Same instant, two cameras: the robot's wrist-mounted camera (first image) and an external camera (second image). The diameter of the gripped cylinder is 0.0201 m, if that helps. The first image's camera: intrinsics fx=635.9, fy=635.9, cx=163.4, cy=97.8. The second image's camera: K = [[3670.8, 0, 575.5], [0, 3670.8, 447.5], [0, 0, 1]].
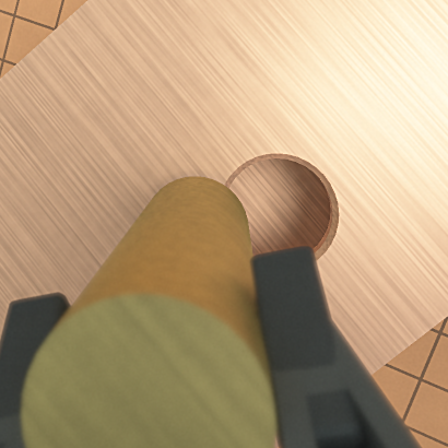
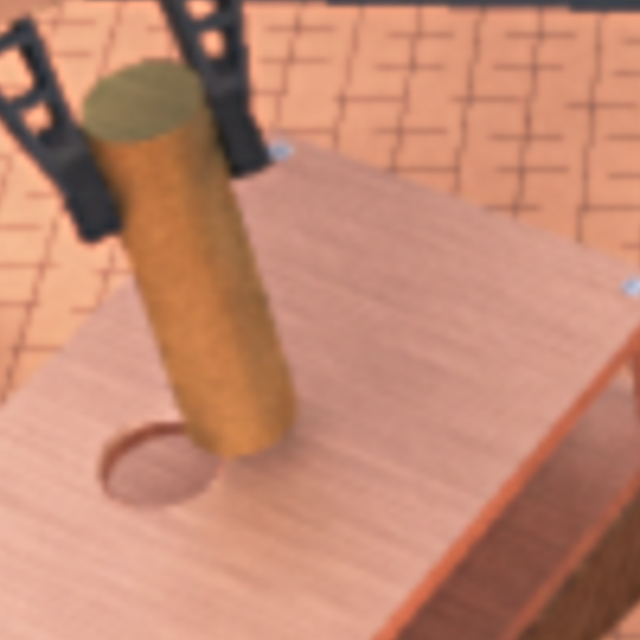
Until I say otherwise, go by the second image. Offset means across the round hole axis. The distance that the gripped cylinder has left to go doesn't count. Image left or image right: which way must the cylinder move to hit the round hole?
Image left
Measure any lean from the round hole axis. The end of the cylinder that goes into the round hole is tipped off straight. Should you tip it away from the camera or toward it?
away
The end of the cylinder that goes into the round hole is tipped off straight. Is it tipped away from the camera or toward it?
toward
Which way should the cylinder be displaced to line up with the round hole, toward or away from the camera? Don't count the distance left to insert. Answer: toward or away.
toward
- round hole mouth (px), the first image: [277, 213]
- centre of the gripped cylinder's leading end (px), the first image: [195, 229]
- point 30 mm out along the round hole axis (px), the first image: [283, 245]
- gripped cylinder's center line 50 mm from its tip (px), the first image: [171, 324]
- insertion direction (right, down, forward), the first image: [0.15, 0.02, 0.99]
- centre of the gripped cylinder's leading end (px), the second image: [241, 414]
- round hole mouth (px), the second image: [161, 460]
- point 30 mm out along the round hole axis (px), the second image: [126, 336]
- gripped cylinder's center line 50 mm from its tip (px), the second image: [172, 199]
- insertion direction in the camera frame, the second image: [0.11, 0.68, 0.72]
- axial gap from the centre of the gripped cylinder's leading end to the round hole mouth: 2.3 mm
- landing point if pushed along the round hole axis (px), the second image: [244, 423]
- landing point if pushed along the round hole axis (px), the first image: [196, 227]
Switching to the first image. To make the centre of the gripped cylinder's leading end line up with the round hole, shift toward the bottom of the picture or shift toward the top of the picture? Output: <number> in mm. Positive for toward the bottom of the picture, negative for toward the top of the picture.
-3.0
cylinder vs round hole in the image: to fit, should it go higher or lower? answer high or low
high
